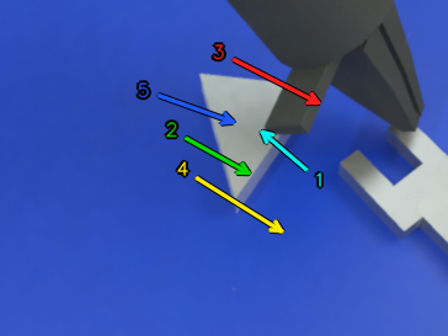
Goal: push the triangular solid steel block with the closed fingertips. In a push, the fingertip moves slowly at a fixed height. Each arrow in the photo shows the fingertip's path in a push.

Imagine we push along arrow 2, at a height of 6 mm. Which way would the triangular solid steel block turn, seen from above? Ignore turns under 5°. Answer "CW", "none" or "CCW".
CCW
